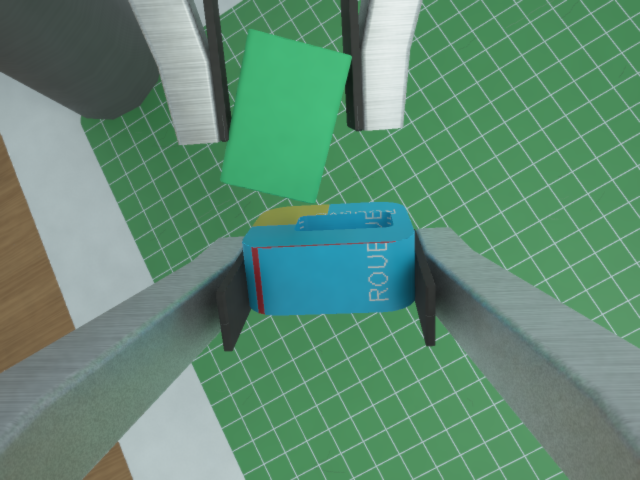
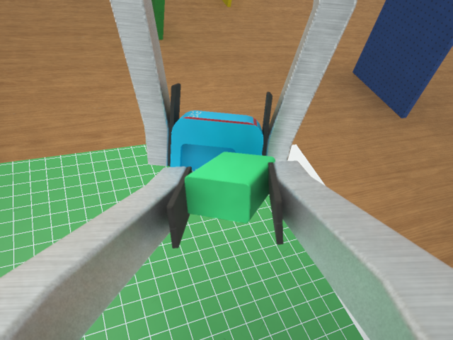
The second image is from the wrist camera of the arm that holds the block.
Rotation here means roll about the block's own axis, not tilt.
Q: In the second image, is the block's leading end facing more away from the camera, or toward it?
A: away
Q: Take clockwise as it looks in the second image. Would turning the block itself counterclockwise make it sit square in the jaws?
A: yes
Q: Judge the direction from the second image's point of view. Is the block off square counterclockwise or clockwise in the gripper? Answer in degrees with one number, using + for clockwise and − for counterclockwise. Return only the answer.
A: 4.6
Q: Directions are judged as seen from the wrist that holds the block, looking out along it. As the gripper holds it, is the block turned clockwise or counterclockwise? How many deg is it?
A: clockwise, 4.6°
